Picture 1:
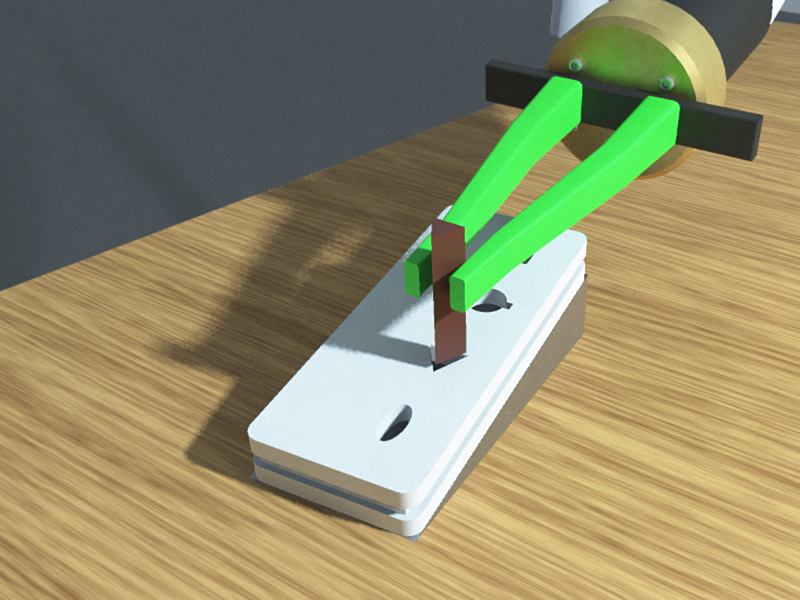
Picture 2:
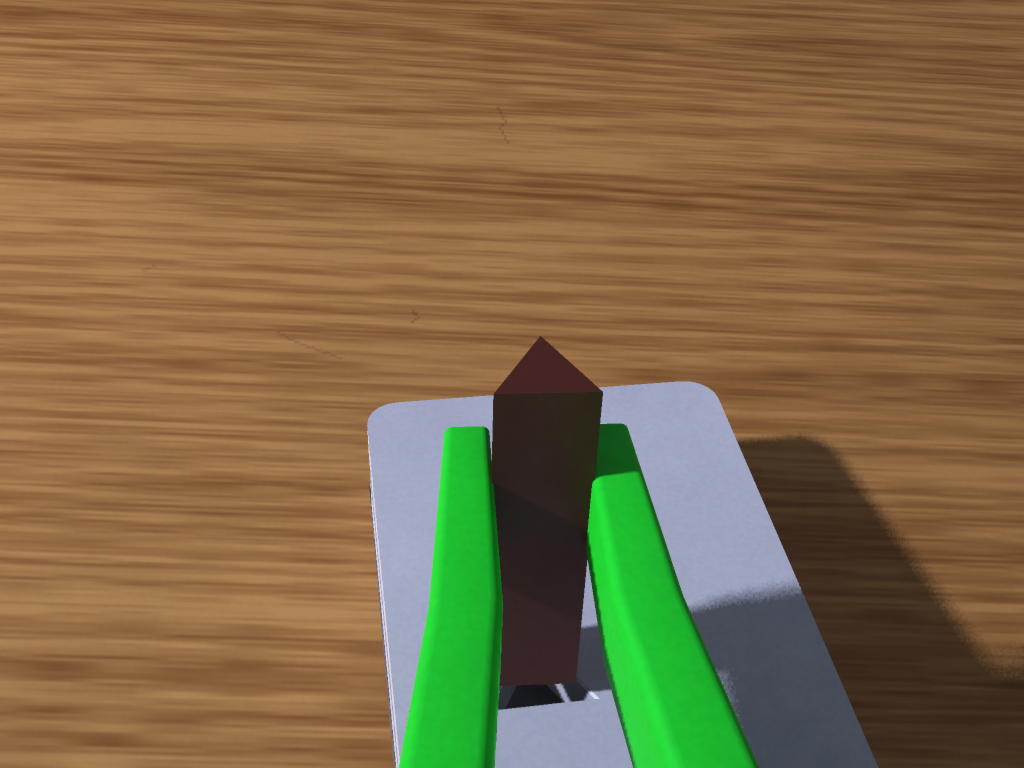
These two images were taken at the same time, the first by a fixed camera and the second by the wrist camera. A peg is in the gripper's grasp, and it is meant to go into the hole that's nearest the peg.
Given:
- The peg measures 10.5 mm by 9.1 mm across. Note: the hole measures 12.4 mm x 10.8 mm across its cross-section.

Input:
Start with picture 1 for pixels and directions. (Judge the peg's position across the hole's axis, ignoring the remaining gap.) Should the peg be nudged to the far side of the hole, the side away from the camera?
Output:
Yes
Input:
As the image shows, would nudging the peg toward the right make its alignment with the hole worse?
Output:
Yes
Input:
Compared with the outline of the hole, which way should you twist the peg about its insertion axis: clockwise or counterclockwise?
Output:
Twist it counterclockwise.
